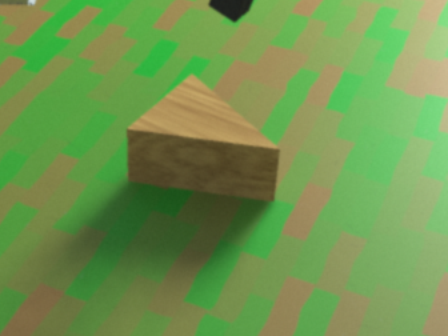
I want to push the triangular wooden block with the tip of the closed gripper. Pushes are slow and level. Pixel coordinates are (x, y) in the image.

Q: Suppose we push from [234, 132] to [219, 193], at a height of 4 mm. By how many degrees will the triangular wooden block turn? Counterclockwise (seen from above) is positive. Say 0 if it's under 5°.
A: -34

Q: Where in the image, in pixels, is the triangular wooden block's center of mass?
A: [197, 142]
